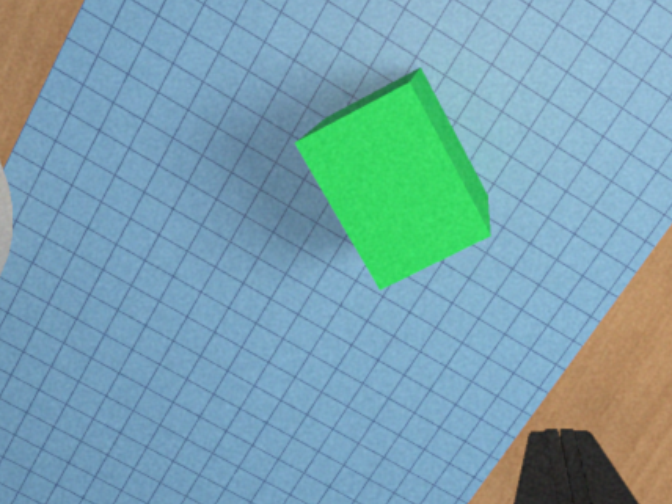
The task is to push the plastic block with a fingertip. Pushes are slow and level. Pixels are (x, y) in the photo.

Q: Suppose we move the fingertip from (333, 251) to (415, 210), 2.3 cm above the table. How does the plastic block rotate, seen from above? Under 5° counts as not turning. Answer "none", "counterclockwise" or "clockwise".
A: counterclockwise
